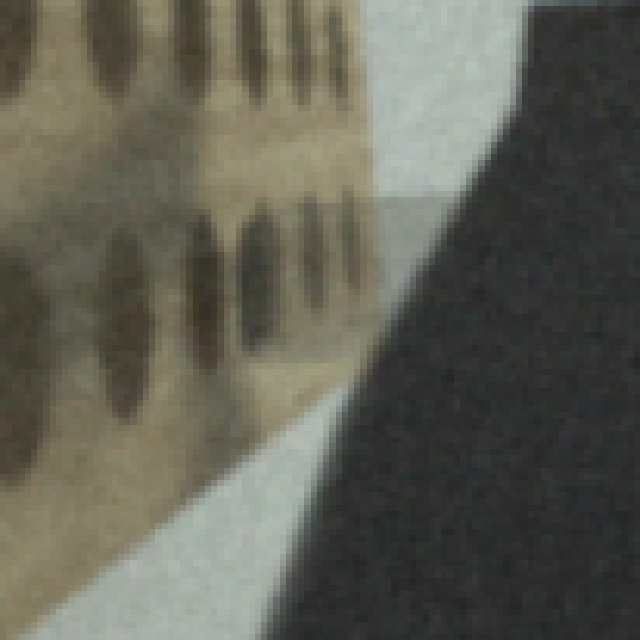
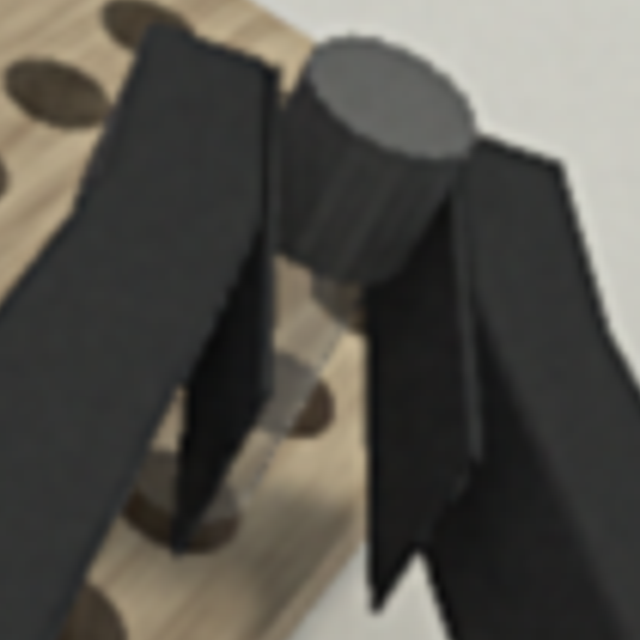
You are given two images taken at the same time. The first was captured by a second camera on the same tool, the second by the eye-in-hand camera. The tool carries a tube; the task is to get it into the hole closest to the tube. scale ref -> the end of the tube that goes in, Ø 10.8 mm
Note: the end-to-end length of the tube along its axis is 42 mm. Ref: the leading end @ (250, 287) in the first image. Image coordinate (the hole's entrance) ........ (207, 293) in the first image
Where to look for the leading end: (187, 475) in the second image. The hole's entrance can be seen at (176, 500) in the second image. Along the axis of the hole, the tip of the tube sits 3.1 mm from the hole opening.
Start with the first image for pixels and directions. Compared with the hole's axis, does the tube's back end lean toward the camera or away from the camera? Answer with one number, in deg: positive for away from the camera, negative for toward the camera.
0
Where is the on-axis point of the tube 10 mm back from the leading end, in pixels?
(391, 276)
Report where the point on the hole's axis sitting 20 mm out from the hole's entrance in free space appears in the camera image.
(489, 266)
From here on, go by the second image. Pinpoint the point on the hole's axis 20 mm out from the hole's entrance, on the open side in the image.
(261, 334)
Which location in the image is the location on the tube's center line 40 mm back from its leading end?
(382, 115)
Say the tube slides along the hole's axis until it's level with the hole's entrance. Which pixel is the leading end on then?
(174, 499)
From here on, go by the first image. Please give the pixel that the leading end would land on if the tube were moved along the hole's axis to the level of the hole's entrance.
(206, 291)
